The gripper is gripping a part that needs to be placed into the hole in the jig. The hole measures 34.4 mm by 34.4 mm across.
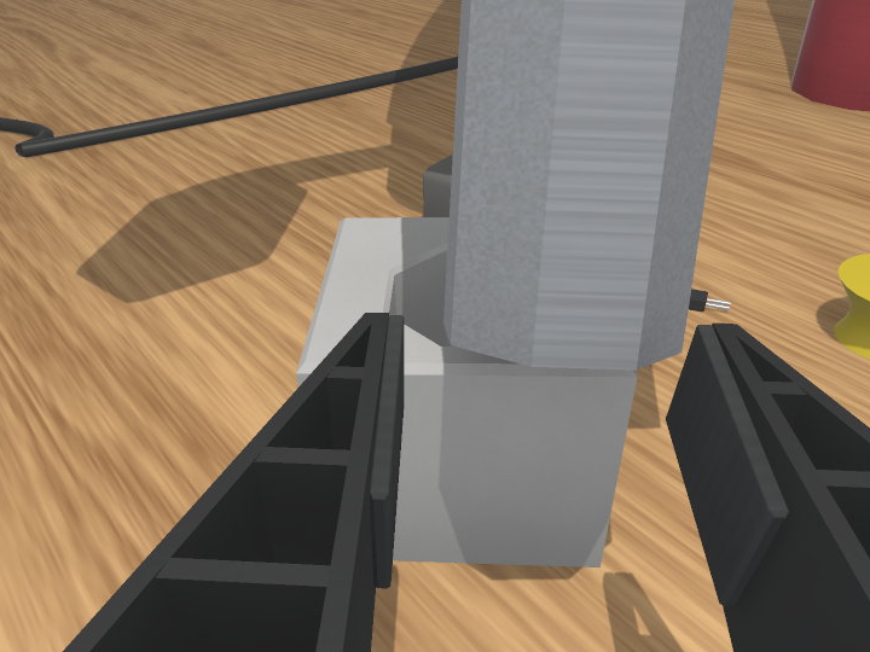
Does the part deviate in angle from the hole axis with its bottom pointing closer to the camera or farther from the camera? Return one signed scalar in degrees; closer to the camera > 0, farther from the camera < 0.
+21.3
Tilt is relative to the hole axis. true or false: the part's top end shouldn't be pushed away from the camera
true
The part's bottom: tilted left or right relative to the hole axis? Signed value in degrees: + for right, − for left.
-1.0
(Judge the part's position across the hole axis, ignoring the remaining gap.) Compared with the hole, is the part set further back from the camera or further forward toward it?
Further forward
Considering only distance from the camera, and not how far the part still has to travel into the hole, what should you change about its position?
Move it farther from the camera
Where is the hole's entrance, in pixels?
[483, 289]
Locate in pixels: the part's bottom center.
[555, 337]
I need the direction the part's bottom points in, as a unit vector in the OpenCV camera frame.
[-0.03, 0.96, 0.28]
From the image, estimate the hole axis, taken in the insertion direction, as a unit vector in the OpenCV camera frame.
[0.05, 0.80, 0.60]
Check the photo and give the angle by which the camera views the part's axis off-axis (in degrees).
76.6
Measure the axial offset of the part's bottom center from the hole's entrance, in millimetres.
7.0
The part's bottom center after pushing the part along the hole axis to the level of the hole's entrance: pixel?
[552, 373]
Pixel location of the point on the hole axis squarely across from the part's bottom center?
[484, 256]
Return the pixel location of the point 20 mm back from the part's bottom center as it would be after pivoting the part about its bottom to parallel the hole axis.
[568, 217]
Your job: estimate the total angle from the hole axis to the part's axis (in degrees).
21.3
